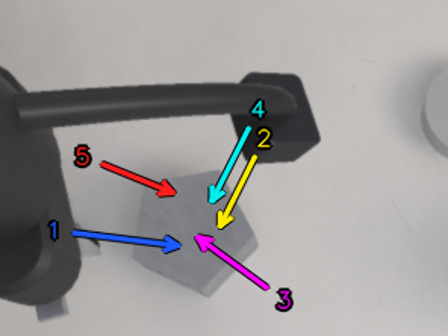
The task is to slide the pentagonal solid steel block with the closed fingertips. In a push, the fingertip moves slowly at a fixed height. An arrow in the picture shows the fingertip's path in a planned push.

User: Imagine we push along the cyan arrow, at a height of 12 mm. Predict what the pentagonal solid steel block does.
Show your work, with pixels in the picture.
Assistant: The push goes from (248, 128) to (212, 200).
In the picture, it goes mostly down.
The center of mass is at (194, 233).
The push's line passes through the center of mass.
Pushing down, through the center of mass, slides it with almost no turn.
Answer: It slides along with almost no turn.
